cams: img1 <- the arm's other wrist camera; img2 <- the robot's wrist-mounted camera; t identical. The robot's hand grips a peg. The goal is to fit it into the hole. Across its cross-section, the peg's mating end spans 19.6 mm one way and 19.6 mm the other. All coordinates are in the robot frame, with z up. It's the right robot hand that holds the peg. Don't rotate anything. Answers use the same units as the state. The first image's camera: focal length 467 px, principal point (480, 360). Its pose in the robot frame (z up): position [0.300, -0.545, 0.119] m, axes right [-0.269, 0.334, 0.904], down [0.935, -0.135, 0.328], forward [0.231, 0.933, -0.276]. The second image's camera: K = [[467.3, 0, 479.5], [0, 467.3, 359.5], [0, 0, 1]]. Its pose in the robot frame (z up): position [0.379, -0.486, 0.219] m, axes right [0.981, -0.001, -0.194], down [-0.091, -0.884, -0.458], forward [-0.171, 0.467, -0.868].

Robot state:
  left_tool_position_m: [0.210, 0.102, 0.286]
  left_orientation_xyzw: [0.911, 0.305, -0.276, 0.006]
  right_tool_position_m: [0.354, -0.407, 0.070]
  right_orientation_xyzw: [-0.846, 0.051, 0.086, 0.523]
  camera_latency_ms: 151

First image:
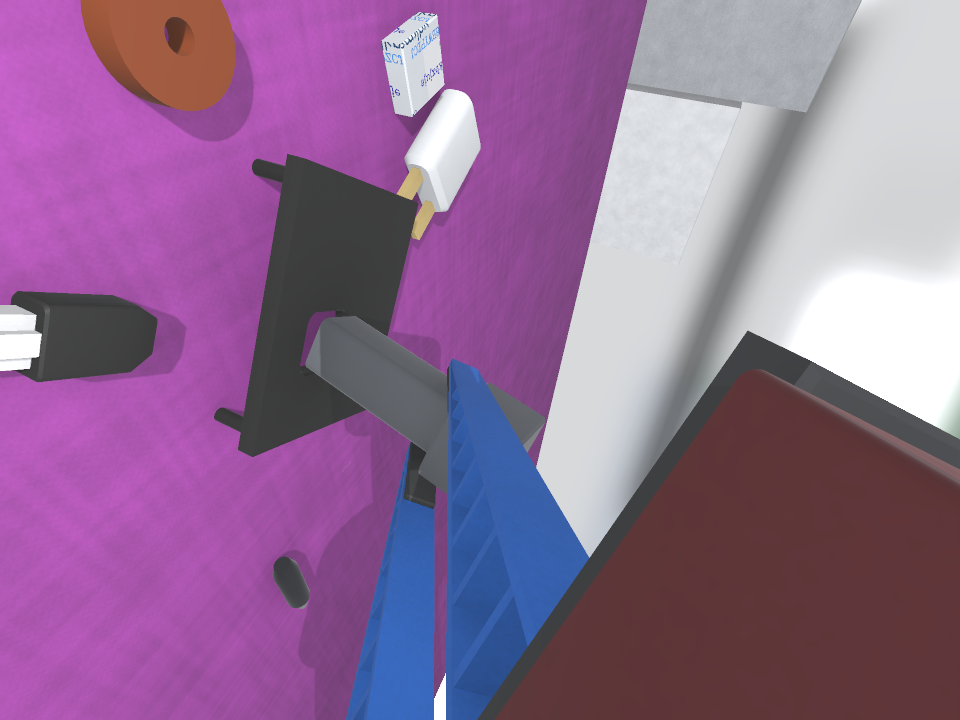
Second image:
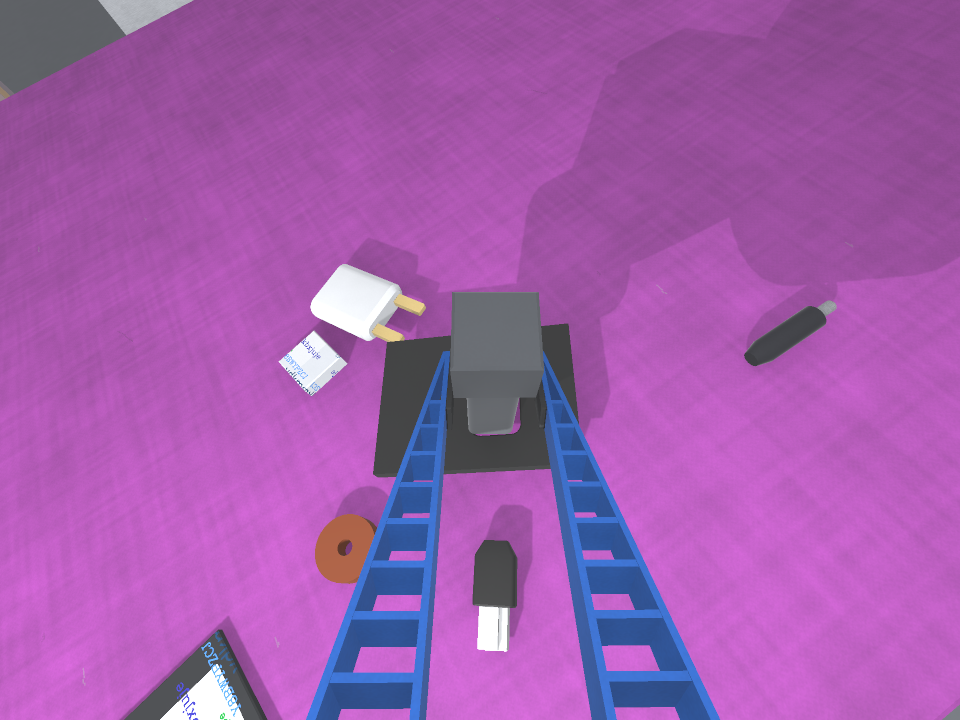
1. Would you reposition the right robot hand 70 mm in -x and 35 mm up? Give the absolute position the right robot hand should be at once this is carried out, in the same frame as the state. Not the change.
[0.284, -0.407, 0.105]
